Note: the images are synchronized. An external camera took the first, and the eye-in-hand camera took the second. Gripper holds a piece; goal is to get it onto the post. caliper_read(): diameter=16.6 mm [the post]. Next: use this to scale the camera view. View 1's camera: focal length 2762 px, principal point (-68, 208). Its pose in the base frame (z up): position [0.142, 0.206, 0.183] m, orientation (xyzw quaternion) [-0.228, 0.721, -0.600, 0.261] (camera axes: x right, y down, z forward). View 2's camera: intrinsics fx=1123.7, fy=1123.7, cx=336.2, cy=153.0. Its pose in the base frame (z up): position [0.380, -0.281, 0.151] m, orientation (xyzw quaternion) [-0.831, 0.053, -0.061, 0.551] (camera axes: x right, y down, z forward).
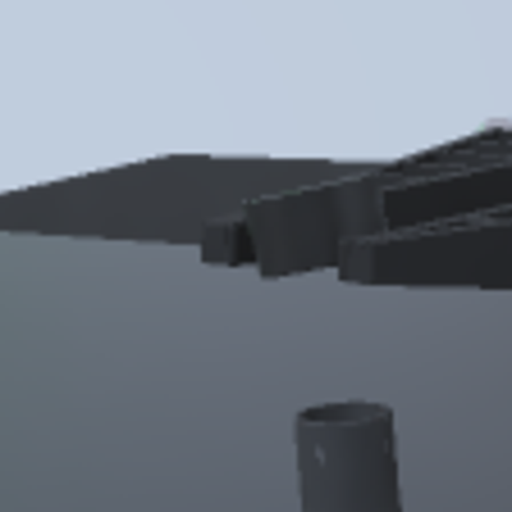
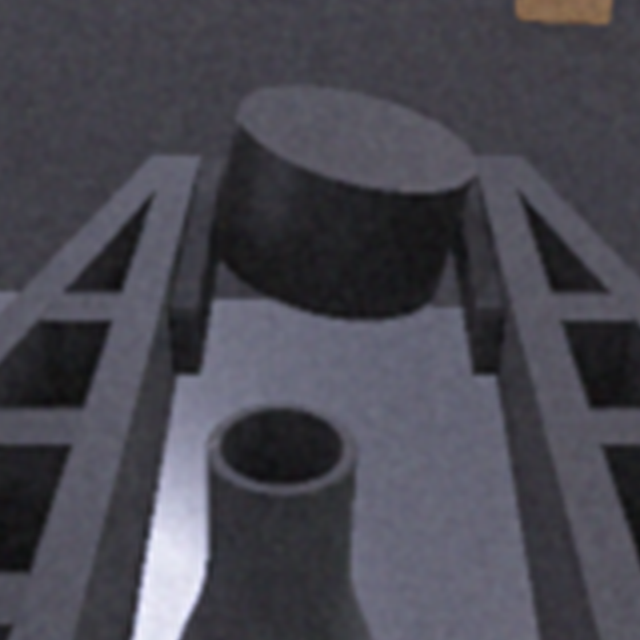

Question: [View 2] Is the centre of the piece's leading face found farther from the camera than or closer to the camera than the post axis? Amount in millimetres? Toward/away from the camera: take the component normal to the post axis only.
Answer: 3.3 mm closer
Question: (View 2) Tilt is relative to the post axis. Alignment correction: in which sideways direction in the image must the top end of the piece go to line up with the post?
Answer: Left
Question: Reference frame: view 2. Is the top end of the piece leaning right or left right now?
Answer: Right
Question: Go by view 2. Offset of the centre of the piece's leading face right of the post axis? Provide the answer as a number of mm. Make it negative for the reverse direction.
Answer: 3.8
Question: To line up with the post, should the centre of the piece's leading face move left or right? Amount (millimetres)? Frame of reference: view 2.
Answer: 3.8 mm left
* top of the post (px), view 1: (342, 412)
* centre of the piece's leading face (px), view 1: (326, 264)
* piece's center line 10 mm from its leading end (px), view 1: (313, 207)
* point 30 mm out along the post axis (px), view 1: (328, 240)
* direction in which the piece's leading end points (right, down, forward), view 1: [0.22, 0.97, 0.00]
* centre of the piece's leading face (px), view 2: (325, 258)
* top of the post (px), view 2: (281, 445)
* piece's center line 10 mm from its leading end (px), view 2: (349, 167)
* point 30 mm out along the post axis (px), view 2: (289, 195)
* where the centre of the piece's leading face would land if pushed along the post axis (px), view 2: (316, 466)
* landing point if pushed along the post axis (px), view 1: (338, 406)
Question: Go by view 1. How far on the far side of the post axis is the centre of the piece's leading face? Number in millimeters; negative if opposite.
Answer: 5.0
